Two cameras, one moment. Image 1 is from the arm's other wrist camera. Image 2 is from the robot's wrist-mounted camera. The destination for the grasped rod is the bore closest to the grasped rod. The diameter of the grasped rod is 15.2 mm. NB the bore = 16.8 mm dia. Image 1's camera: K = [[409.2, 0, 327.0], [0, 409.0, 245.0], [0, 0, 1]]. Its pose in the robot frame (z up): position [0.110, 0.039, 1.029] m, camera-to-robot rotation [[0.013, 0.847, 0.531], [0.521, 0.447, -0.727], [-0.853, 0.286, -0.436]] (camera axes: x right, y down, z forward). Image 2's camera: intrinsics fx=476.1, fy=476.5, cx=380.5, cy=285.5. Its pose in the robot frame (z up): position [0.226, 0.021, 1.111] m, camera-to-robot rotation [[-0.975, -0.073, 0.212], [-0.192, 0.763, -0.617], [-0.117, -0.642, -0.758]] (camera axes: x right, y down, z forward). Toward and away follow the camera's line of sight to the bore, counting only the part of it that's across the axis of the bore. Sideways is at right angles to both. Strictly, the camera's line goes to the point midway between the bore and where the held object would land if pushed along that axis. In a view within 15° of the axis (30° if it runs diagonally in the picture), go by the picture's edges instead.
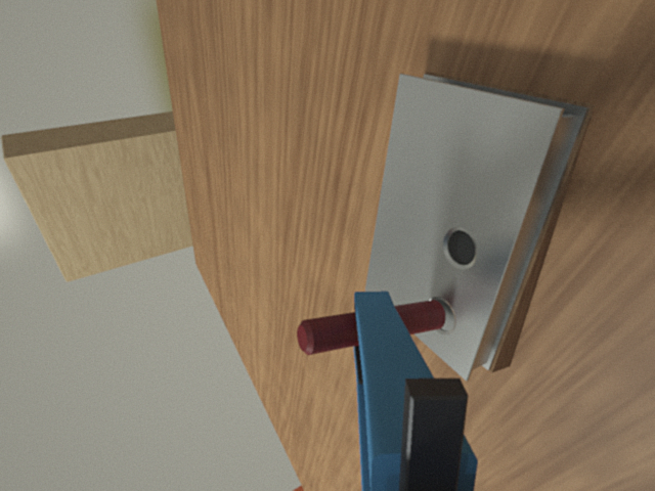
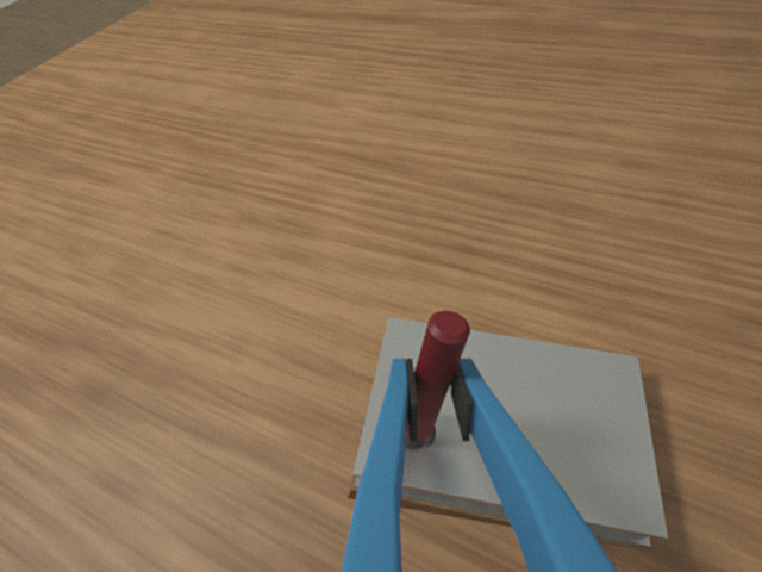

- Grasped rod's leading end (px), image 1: x=438, y=313
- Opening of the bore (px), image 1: x=440, y=315
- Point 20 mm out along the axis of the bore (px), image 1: x=411, y=326
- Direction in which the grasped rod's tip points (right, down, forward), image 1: [0.89, -0.06, 0.46]
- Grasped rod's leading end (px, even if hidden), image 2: x=416, y=427
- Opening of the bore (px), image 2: x=414, y=430
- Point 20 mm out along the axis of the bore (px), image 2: x=416, y=412
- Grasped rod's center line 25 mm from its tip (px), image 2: x=425, y=399
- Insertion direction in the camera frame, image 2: [0.00, 0.63, 0.78]
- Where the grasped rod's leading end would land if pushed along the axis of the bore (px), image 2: x=415, y=428
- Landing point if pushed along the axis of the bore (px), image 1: x=439, y=313
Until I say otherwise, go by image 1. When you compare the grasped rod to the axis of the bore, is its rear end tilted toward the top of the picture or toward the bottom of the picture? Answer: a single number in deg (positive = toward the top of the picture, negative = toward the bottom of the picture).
8
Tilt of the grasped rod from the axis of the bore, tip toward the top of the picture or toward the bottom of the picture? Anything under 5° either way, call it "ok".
Down
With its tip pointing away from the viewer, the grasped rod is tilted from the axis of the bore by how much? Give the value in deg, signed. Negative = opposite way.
0
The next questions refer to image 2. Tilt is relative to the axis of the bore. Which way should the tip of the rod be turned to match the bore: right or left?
Right
